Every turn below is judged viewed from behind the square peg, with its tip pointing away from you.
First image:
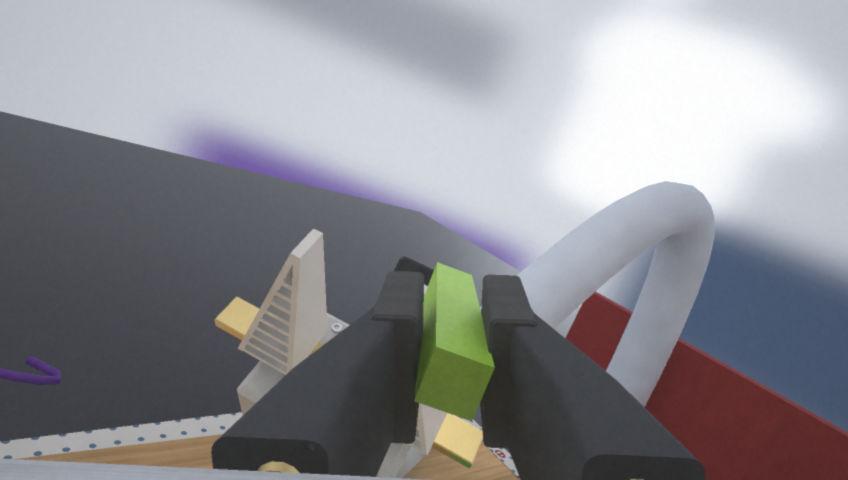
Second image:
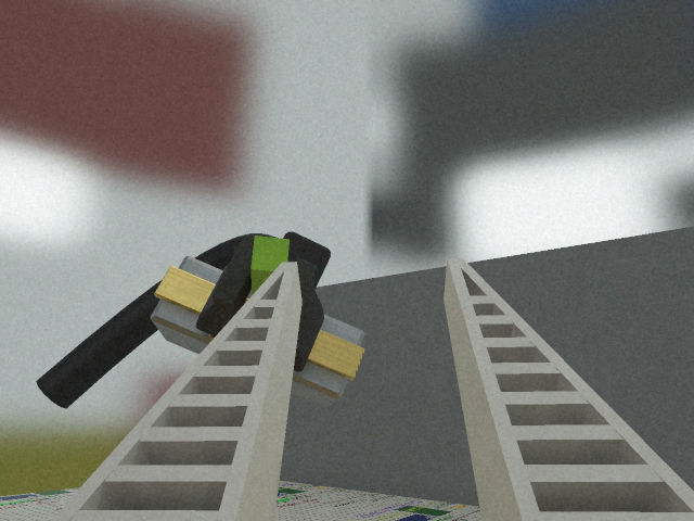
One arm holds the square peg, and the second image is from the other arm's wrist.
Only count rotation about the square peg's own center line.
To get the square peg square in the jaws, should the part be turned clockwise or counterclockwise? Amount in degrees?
Counterclockwise, 19°

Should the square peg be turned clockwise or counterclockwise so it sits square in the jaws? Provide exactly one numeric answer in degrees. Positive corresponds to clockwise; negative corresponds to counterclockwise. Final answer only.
-19

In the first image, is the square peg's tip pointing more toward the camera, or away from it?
Away
